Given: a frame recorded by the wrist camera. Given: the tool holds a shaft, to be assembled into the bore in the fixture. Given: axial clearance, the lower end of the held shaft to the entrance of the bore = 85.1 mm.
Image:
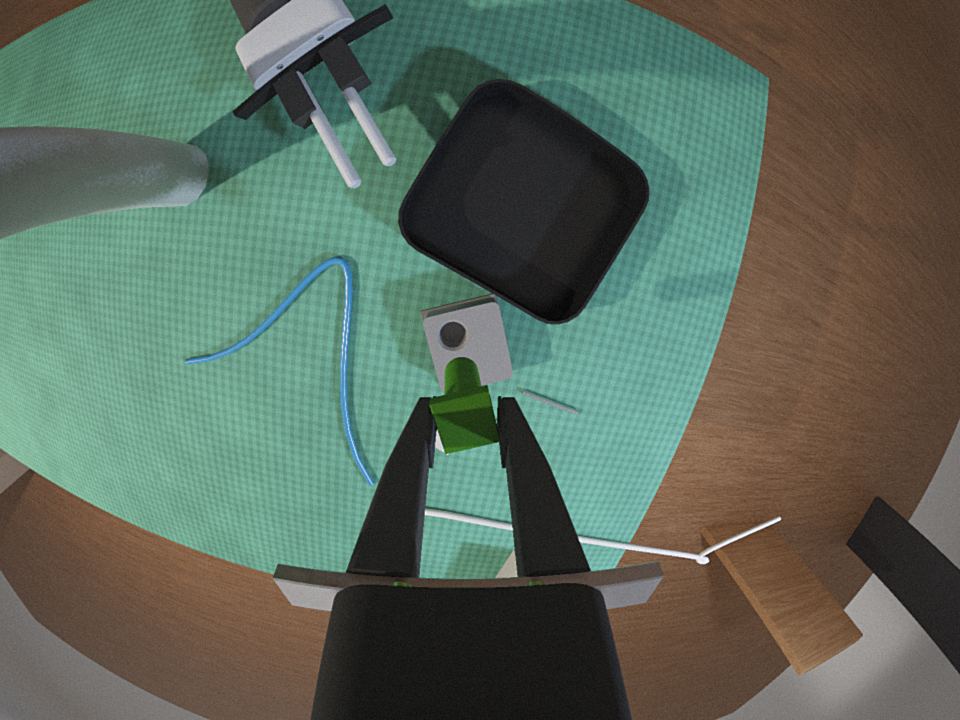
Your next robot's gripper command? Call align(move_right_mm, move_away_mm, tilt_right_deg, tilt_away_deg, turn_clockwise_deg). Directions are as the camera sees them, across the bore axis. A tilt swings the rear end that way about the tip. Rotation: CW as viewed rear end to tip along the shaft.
align(-3.9, 2.2, 0, 0, 0)
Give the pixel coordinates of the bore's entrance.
(453, 335)
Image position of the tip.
(461, 372)
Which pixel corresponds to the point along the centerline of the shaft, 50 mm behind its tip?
(465, 414)
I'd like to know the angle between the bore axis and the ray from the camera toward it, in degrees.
15.7 degrees
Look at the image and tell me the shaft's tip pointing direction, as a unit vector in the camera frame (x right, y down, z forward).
[-0.08, -0.33, 0.94]
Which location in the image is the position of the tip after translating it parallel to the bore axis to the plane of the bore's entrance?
(458, 332)
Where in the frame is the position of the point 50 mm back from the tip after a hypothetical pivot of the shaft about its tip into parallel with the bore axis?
(465, 414)
